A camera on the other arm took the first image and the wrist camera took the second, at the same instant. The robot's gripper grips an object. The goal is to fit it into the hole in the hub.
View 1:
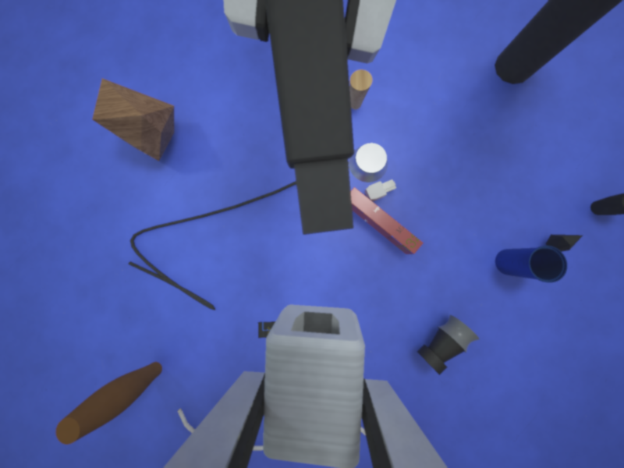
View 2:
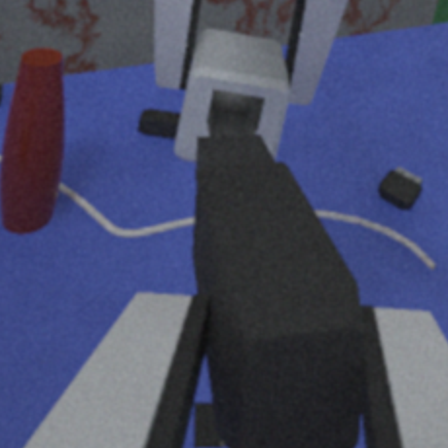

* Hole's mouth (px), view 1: (316, 321)
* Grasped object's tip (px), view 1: (325, 227)
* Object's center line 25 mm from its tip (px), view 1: (315, 132)
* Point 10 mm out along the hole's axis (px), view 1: (318, 288)
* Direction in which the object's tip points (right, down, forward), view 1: [0.12, 0.97, 0.20]
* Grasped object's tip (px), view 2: (227, 168)
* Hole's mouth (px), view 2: (233, 119)
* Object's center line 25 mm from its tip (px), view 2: (249, 234)
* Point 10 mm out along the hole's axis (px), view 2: (232, 139)
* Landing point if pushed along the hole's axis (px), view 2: (230, 105)
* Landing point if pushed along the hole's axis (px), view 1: (321, 327)

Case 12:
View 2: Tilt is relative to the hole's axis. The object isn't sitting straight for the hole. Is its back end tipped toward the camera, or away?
Toward

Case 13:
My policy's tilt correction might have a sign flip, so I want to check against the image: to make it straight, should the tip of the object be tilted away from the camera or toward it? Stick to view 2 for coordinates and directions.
The tip should be tilted toward the camera.

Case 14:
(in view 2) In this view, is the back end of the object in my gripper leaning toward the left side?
No

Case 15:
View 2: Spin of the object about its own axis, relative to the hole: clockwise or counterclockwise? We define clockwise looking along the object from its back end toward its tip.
Counterclockwise

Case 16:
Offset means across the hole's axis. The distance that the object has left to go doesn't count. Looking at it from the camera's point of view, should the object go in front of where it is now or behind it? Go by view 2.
behind
